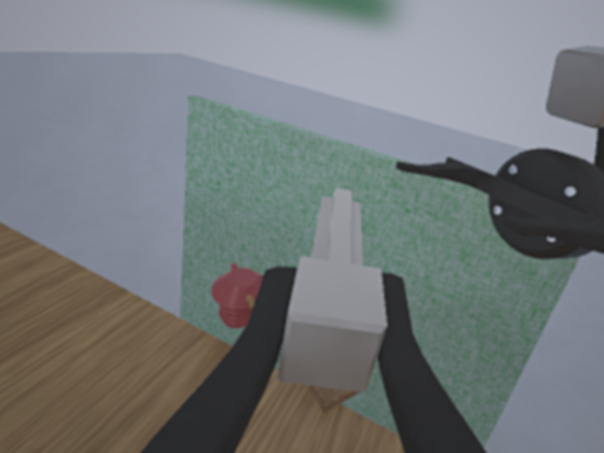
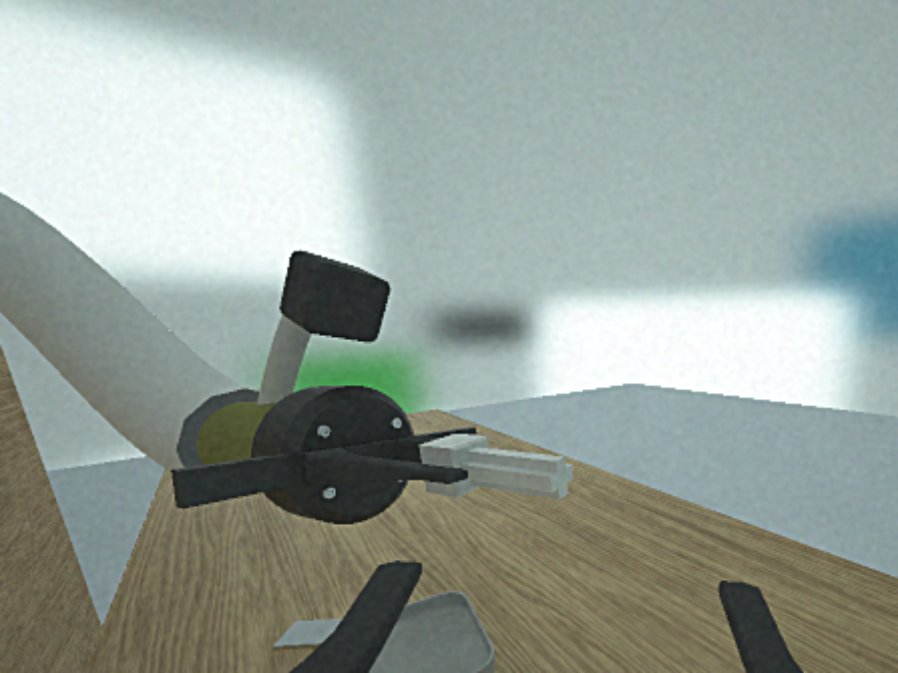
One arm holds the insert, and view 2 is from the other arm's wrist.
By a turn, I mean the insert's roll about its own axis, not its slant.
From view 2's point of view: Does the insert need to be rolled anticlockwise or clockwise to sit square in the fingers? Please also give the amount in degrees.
Clockwise, 7°
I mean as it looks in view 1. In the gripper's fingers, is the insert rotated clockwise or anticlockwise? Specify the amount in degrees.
Clockwise, 7°
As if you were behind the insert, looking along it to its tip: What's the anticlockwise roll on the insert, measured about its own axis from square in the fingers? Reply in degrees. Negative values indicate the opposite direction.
-7
